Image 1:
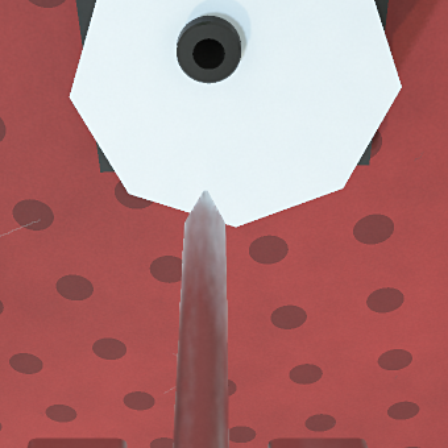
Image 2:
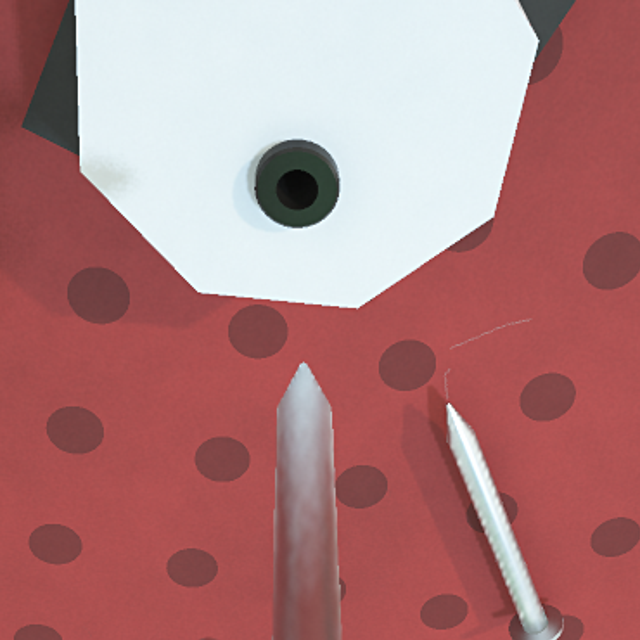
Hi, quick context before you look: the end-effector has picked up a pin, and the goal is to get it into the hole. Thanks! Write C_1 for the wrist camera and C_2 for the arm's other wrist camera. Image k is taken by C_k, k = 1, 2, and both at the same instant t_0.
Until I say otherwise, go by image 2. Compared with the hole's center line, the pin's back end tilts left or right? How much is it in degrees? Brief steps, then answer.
Leading end at (303, 365)
30 mm back along its center line: (306, 573)
If it were straight, that would be at (306, 573)
The difference has a component of 0.0 px right
At about 12.15 px/mm, that's 0.0 / 12.15 = 0.0 mm
Its back end leans asin(0.0 / 30) = 0° that way
Final answer: 0 deg
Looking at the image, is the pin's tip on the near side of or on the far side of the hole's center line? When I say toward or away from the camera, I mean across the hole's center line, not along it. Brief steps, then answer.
Image 2: leading end at (303, 365), hole at (297, 190)
Image 1: leading end at (205, 192), hole at (208, 54)
Let g be the gap along the axis, d the offset away from image 2's camera, and s the offset to the right in image 2
s ≈ 0.6 mm
In image 2 it looks 17.4 mm out along the axis: 0.42 g + 0.91 d = 17.4
In image 1 it looks 18.1 mm out along the axis: 0.41 g - 0.77 d + 0.49 s = 18.1
Solving: g = 42.5 mm, d = -0.5 mm
Final answer: near side
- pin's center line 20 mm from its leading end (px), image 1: (203, 287)
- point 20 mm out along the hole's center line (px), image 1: (207, 108)
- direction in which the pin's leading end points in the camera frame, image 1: [0.02, -0.66, 0.75]
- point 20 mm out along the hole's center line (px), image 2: (297, 264)
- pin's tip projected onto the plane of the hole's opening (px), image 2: (301, 185)
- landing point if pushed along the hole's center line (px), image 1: (207, 58)
